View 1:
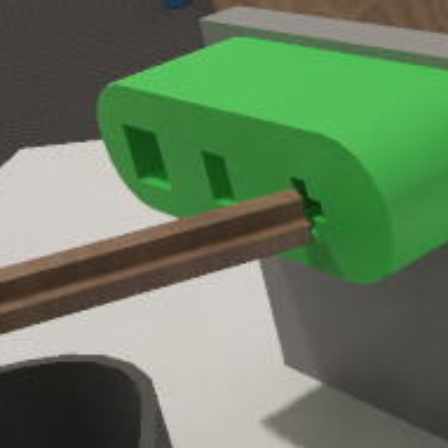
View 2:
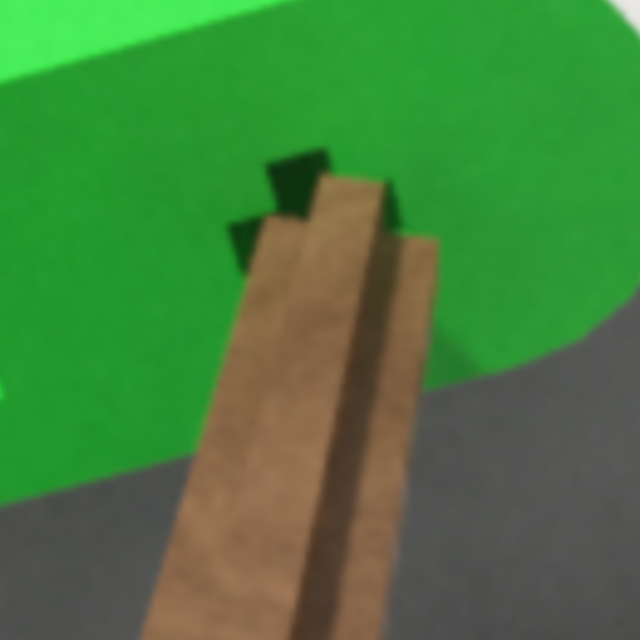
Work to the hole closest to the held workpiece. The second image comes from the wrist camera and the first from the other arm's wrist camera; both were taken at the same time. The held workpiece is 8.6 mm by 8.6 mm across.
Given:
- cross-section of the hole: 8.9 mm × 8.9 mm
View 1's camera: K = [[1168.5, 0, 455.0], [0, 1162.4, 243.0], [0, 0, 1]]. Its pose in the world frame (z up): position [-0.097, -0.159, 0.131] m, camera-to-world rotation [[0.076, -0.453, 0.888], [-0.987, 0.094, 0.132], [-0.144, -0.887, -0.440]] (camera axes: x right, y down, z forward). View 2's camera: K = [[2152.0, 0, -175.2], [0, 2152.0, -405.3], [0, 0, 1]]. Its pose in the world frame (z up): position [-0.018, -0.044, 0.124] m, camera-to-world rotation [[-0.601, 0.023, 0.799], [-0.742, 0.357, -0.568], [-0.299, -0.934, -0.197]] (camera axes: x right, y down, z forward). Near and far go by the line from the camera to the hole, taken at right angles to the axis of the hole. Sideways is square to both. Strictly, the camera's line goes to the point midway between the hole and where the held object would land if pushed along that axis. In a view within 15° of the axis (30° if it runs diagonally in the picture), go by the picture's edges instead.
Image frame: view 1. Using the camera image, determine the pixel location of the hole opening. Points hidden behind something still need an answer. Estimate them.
(303, 206)
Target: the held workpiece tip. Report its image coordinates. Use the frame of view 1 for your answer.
(302, 216)
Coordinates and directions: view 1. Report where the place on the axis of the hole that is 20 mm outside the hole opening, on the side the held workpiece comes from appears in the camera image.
(191, 262)
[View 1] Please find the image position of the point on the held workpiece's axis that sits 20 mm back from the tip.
(168, 254)
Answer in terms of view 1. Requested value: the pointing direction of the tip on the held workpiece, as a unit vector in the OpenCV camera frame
[0.89, -0.28, 0.36]
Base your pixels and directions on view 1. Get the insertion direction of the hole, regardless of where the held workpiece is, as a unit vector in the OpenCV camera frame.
[0.69, -0.41, 0.60]
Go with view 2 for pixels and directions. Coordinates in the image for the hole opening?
(316, 230)
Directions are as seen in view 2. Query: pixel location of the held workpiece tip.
(352, 249)
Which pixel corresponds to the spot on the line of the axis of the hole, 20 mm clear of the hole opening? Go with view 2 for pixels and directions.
(415, 461)
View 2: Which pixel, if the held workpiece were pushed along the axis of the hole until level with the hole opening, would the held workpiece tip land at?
(345, 235)
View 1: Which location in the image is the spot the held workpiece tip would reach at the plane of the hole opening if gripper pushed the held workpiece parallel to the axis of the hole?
(310, 212)
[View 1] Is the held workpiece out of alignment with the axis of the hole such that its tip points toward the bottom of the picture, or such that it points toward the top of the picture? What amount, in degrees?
11° down
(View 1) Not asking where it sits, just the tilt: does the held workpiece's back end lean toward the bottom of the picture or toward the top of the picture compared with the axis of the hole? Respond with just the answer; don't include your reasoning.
up
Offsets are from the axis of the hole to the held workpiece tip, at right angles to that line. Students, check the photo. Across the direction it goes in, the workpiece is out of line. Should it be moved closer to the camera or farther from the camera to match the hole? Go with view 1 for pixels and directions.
Farther
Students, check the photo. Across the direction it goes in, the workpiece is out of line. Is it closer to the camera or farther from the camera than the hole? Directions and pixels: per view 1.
Closer
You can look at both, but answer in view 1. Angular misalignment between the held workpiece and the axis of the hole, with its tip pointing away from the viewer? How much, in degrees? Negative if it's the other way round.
-16
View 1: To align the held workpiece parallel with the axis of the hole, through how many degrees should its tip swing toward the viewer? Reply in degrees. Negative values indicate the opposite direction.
-16
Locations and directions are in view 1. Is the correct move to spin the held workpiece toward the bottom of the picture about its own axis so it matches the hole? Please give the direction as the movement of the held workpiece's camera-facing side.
no
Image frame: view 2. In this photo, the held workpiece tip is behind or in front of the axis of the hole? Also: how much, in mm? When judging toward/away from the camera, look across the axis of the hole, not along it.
0.9 mm behind
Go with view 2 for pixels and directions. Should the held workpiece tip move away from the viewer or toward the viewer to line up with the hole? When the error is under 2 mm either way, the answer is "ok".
ok
